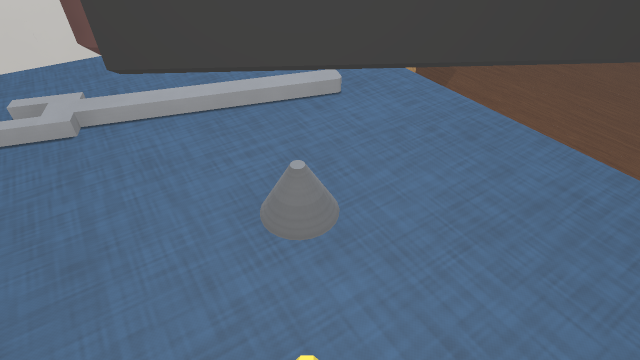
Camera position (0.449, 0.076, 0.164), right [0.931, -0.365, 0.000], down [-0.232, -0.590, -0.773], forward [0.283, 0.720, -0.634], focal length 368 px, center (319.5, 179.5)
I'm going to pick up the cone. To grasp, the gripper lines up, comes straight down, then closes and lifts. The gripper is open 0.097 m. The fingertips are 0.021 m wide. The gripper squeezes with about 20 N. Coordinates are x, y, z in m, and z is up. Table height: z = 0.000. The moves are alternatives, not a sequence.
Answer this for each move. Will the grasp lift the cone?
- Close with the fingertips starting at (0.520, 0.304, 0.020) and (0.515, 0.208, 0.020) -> No
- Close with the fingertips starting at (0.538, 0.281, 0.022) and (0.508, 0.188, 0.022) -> No
